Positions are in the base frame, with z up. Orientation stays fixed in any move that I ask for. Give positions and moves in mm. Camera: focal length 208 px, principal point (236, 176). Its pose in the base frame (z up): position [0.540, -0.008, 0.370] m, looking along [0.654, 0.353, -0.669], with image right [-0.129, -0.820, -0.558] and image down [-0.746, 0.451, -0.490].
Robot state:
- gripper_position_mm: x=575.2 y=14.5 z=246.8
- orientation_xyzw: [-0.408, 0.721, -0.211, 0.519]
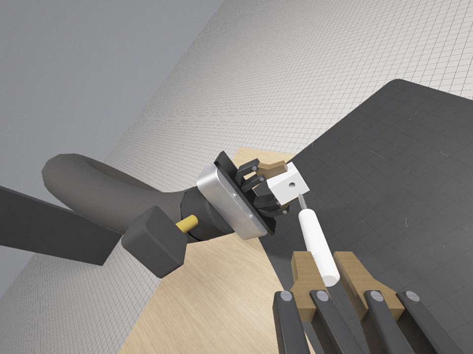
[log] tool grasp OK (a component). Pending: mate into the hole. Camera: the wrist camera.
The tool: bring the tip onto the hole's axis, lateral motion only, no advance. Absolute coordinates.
x=573.4 y=17.0 z=243.4
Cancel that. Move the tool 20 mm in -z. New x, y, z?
x=575.2 y=14.5 z=226.8
